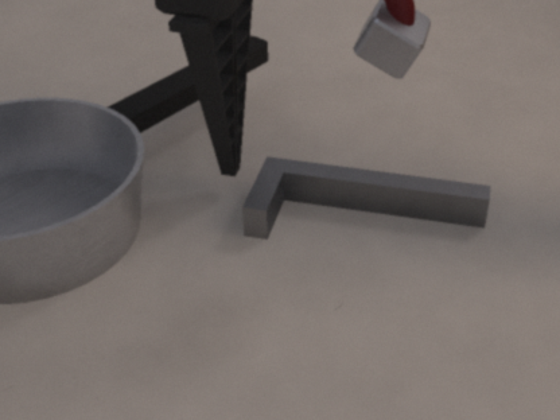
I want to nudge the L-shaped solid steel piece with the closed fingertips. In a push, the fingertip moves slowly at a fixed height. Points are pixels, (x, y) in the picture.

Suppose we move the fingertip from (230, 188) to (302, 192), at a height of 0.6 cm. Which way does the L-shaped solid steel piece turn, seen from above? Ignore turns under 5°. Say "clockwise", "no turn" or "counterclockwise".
no turn
